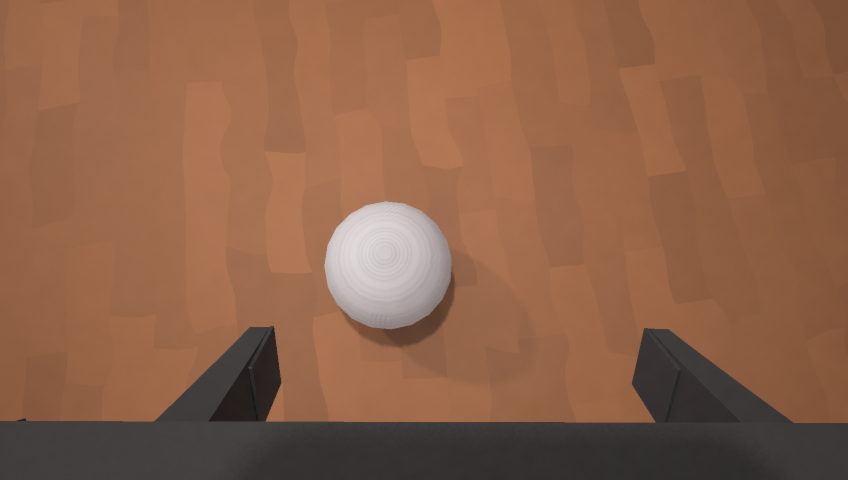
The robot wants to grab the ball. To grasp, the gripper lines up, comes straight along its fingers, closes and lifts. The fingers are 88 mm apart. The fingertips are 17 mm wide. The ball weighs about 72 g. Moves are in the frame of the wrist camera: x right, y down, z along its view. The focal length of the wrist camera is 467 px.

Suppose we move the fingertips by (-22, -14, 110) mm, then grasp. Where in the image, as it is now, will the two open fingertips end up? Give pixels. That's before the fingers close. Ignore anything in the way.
(302, 268) and (486, 269)

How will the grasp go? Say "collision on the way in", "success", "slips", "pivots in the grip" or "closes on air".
success

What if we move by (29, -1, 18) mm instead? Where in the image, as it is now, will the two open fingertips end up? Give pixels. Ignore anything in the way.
(400, 336) and (710, 338)

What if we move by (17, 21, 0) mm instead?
(349, 440) and (708, 441)

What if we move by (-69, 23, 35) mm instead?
(95, 400) and (371, 401)

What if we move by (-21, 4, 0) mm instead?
(191, 371) and (551, 373)

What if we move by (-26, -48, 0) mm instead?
(170, 159) and (530, 162)

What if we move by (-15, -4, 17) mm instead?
(243, 324) and (555, 326)

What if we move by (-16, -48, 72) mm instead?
(295, 188) and (516, 190)
